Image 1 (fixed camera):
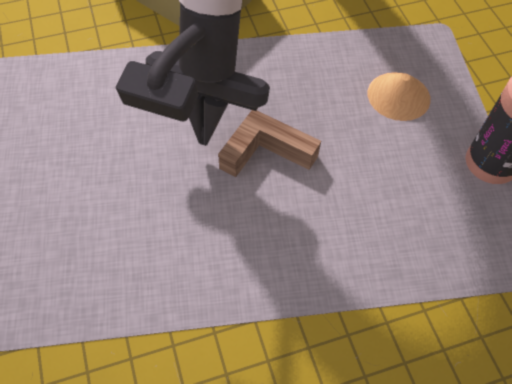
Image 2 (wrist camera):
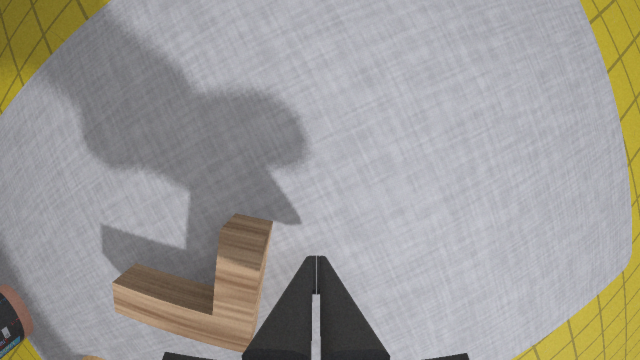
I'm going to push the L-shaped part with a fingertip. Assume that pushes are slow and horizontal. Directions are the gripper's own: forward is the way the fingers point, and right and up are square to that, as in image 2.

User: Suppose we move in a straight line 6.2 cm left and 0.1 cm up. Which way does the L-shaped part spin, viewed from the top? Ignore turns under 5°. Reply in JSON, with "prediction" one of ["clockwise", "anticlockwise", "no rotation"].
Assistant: {"prediction": "anticlockwise"}

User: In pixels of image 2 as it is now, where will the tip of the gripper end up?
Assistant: (200, 252)
